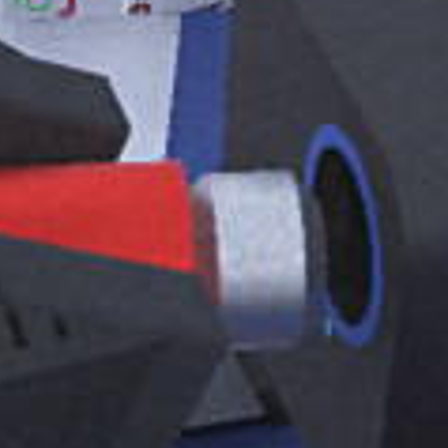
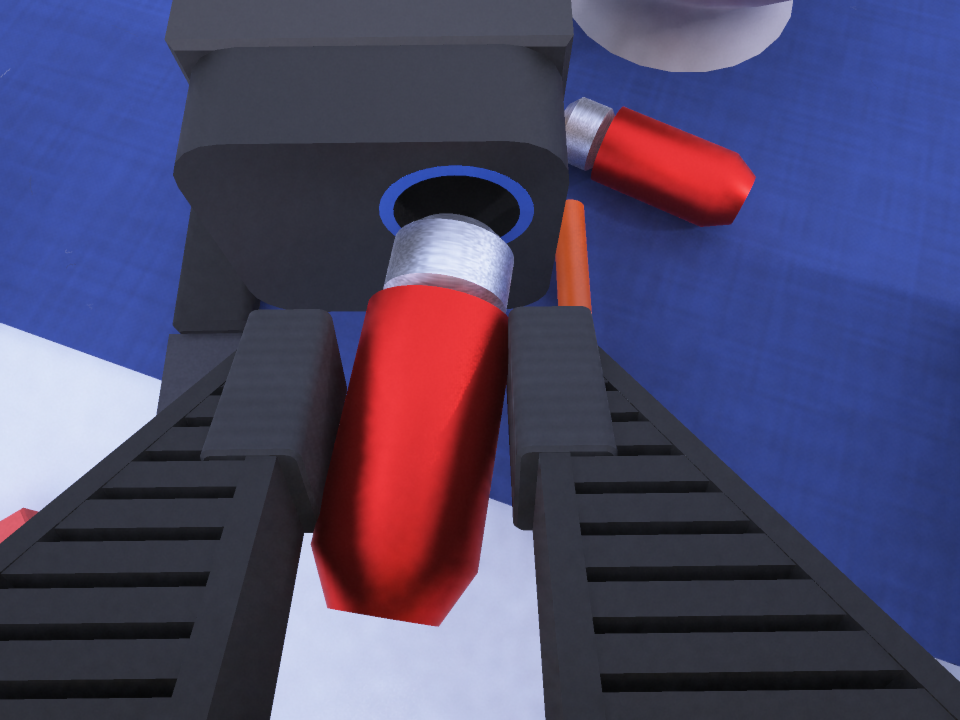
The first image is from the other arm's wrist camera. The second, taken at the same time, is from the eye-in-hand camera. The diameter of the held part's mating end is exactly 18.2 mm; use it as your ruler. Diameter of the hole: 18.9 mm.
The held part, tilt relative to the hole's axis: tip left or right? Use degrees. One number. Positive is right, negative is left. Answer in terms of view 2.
9.5
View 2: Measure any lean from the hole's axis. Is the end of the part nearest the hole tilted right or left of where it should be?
right
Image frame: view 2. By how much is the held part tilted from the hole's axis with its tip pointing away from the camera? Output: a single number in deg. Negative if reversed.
-0.6
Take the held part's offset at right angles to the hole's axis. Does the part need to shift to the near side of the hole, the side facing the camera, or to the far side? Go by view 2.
near
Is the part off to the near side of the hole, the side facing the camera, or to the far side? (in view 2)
far
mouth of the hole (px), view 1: [341, 236]
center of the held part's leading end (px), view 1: [315, 257]
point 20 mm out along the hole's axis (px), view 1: [155, 264]
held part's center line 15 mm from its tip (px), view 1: [171, 264]
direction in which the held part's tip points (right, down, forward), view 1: [0.99, -0.06, 0.10]
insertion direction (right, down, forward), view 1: [0.96, -0.17, 0.22]
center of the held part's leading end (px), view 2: [457, 237]
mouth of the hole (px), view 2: [456, 213]
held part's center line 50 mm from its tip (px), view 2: [390, 579]
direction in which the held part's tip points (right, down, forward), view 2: [0.15, -0.92, 0.36]
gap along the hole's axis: 2.6 mm
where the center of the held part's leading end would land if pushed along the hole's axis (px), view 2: [457, 222]
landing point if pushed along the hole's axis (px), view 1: [339, 254]
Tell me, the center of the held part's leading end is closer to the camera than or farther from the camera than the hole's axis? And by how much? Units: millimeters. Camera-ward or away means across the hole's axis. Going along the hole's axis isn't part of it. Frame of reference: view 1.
farther, 1.5 mm
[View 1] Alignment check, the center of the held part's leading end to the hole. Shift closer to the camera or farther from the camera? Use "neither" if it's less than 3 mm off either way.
neither
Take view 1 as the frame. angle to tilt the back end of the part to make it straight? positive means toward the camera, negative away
+7.5°
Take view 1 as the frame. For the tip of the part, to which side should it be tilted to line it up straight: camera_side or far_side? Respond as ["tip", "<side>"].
["tip", "far_side"]
